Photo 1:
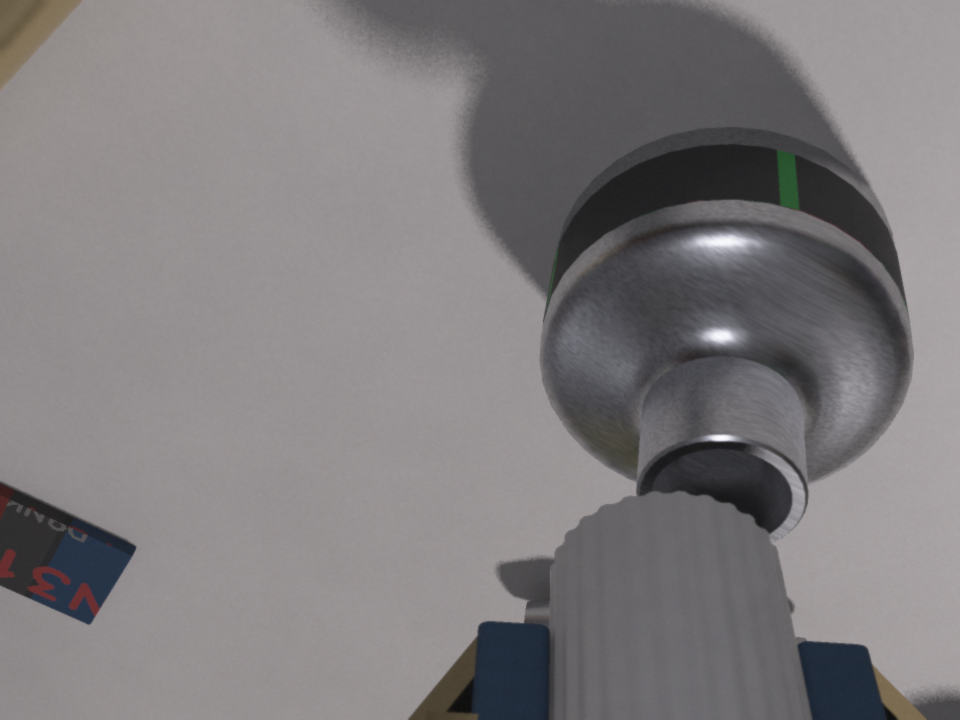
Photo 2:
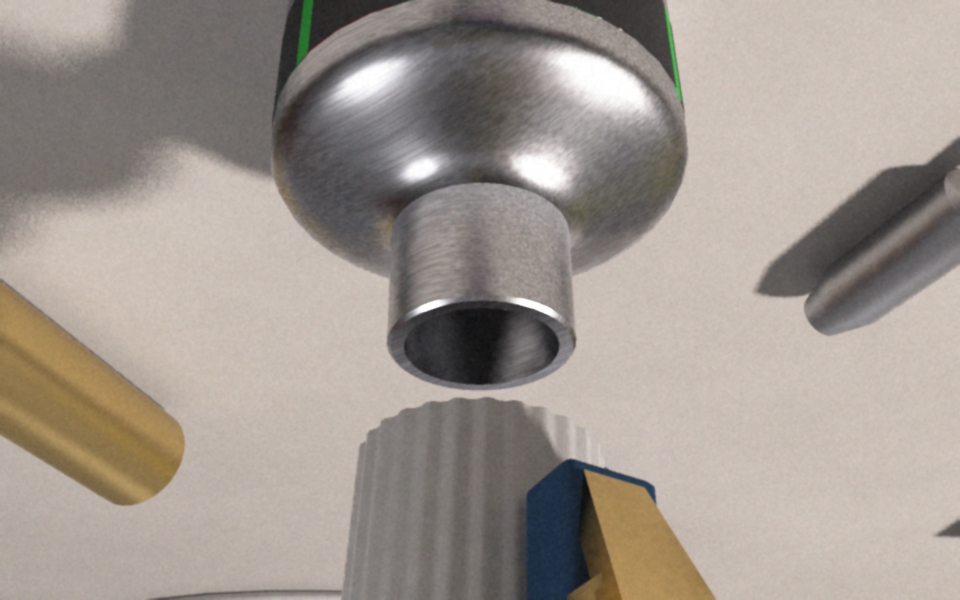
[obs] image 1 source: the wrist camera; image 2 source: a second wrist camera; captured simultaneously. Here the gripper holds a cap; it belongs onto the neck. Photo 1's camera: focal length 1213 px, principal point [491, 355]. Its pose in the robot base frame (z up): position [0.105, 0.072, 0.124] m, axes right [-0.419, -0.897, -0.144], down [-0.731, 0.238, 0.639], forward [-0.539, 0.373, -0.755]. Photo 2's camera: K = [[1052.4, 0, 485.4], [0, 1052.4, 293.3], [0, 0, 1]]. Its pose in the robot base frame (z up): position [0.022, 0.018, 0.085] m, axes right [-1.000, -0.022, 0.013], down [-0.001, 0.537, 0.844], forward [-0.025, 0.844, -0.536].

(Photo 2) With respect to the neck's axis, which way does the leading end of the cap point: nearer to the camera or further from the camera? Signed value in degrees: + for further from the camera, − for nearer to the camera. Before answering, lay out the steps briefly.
Leading end at [480, 465]
10 mm back along its center line: [477, 570]
If it were straight, that would be at [481, 576]
The difference has a component of 4.6 px nearer to the camera
At about 3.72 px/mm, that's 4.6 / 3.72 = 1.2 mm
Its back end leans asin(1.2 / 10) = 7° that way, so its leading end points further from the camera
=> 7
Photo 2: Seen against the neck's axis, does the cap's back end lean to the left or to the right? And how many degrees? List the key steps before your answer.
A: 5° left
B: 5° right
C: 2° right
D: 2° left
Leading end at [480, 465]
10 mm back along its center line: [477, 570]
If it were straight, that would be at [481, 576]
The difference has a component of 4.2 px to the left
At about 11.92 px/mm, that's 4.2 / 11.92 = 0.4 mm
Its back end leans asin(0.4 / 10) = 2° that way, so its leading end points to the right
=> D
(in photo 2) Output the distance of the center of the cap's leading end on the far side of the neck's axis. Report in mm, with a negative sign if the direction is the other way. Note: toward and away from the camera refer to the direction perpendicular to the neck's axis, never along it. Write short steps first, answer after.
Photo 2: leading end at [480, 465], neck at [481, 348]
Photo 1: leading end at [664, 577], neck at [721, 499]
Let g be the gap along the axis, d the offset away from photo 2's camera, and s the offset to the right in photo 2
s ≈ -0.2 mm
In photo 2 it looks 10.5 mm out along the axis: 0.87 g + 0.49 d = 10.5
In photo 1 it looks -5.3 mm across the axis (right is positive): -0.94 d + 0.33 s = -5.3
Solving: g = 8.9 mm, d = 5.6 mm
=> 5.6
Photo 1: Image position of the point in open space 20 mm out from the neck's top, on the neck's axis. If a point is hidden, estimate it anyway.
[720, 665]
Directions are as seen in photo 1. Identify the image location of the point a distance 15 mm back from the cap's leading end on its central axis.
[676, 703]
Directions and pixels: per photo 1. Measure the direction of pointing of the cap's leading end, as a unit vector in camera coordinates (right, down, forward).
[0.05, -0.58, 0.82]
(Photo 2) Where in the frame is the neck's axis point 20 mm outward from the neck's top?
[484, 568]
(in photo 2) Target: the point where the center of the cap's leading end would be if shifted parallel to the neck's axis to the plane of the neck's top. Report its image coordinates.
[479, 378]
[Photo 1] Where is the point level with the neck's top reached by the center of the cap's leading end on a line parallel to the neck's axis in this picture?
[667, 509]
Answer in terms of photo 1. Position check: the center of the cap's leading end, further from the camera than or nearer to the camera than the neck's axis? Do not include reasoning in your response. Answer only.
further
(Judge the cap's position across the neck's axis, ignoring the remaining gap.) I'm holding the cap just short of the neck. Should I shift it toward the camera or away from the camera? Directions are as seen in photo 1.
I should shift it toward the camera.
